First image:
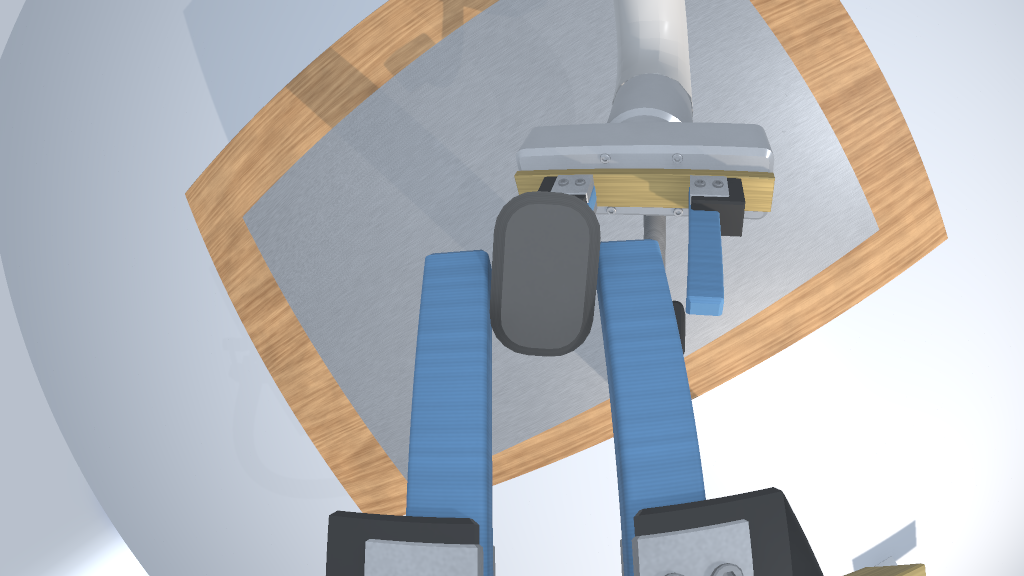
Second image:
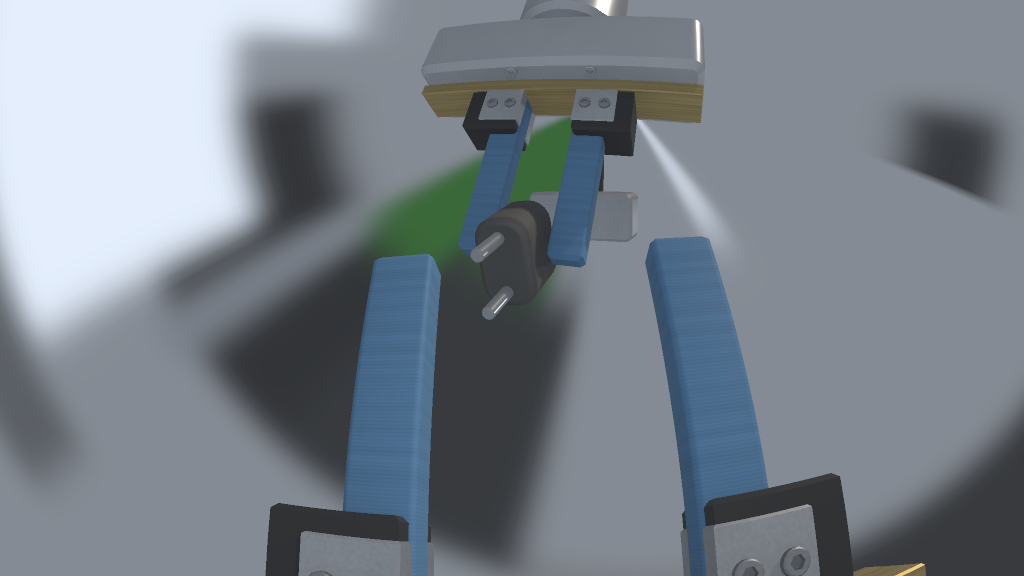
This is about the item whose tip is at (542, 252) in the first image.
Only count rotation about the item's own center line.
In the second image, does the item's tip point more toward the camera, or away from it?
toward

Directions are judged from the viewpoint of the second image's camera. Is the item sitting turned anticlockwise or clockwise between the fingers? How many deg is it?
anticlockwise, 8°

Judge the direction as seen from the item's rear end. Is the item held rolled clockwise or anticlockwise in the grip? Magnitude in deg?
clockwise, 8°
